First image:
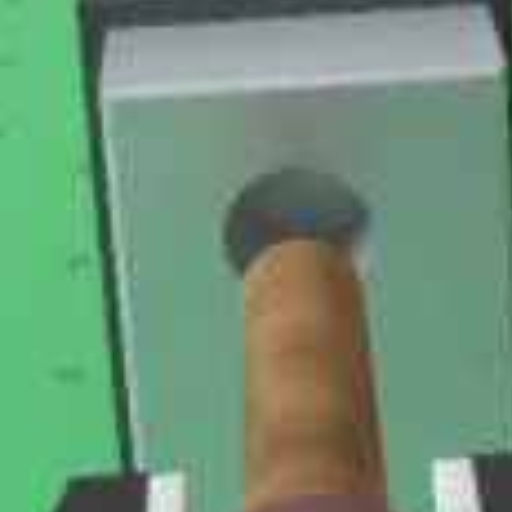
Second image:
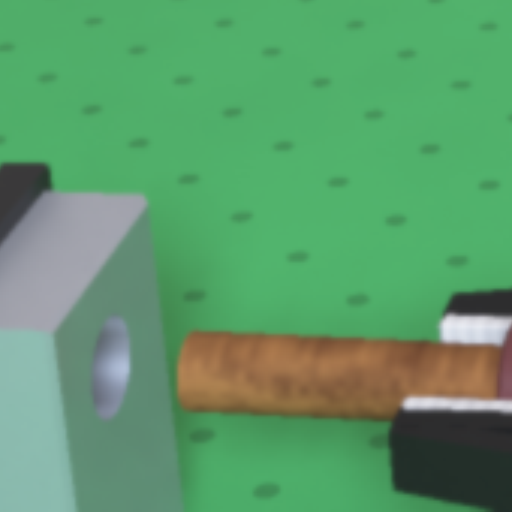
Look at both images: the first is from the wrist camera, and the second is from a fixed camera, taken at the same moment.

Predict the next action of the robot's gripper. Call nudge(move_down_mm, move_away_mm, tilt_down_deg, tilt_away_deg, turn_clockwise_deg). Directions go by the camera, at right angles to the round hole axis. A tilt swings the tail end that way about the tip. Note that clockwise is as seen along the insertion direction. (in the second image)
nudge(0.0, 0.0, 0, 0, 0)
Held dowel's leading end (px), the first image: (302, 295)
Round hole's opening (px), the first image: (298, 236)
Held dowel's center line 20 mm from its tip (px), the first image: (314, 484)
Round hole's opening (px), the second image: (111, 367)
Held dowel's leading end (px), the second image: (191, 370)
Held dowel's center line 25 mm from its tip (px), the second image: (455, 383)
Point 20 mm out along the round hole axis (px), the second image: (320, 376)
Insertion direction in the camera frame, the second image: [-0.99, -0.02, 0.13]
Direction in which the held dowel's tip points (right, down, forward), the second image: [-0.99, -0.02, 0.14]
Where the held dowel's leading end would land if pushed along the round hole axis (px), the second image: (111, 367)
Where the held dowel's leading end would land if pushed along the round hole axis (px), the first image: (298, 236)
